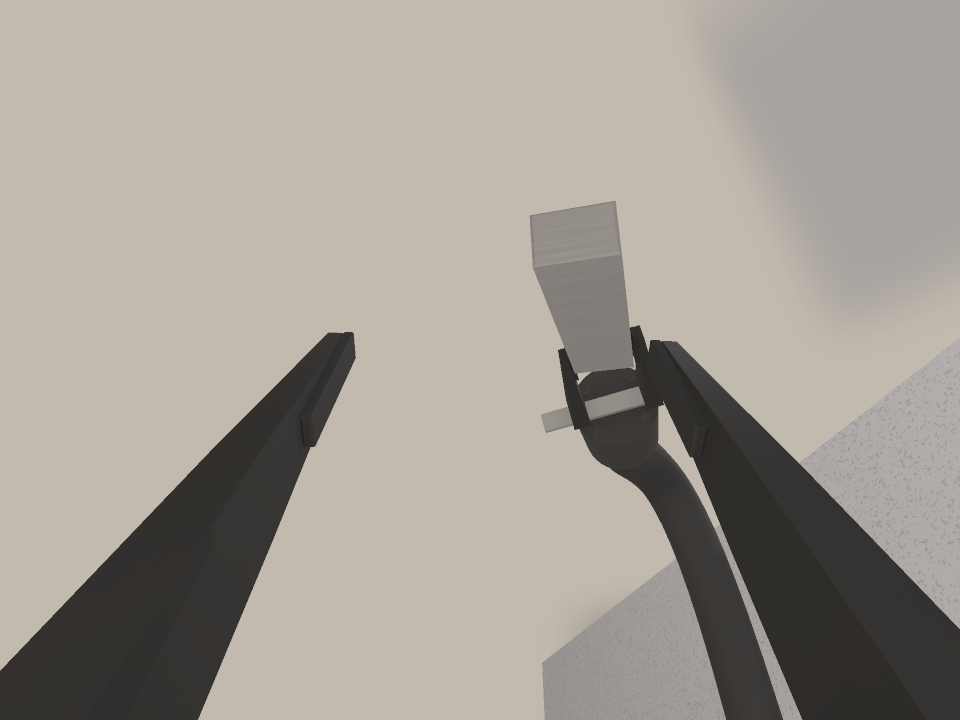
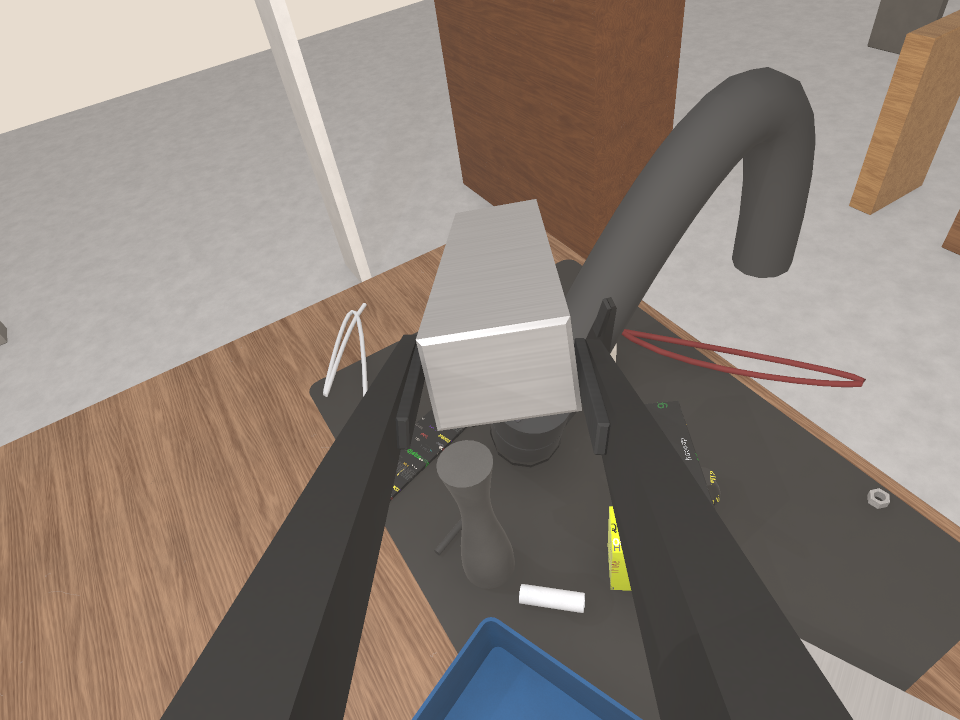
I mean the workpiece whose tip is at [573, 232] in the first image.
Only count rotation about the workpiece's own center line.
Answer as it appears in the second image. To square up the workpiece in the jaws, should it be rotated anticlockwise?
No
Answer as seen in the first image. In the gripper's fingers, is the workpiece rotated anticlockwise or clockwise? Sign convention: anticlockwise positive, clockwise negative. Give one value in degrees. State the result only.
-11
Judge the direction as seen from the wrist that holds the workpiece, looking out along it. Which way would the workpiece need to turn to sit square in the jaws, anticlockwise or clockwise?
Clockwise
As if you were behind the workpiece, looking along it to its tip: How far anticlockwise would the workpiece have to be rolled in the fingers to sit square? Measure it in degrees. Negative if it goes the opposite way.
-11
